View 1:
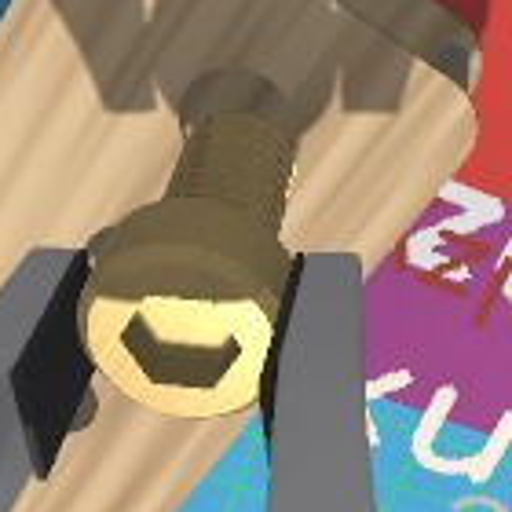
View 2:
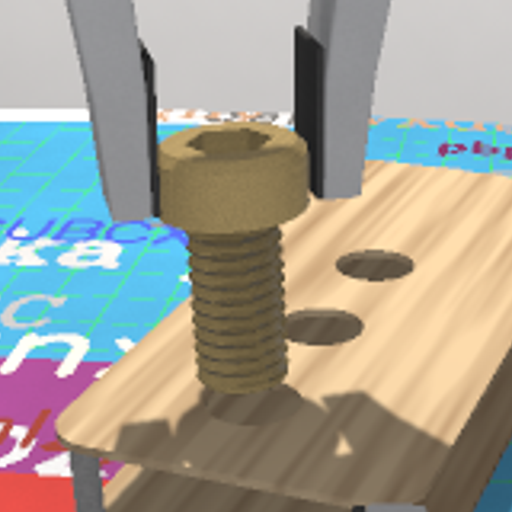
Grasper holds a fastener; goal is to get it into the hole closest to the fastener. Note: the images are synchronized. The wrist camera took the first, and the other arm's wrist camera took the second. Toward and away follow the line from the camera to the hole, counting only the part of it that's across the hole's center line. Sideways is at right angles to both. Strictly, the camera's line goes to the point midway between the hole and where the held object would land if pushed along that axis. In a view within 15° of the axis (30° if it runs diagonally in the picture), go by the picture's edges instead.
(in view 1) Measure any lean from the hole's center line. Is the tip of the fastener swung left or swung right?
It's swung left.

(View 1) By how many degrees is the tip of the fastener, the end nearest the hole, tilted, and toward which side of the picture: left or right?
2° to the left

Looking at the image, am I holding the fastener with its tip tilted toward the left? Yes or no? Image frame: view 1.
Yes

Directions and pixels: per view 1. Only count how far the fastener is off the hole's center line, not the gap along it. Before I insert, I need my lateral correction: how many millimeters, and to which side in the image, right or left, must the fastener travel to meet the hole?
2.5 mm, left

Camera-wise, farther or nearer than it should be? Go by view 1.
Farther
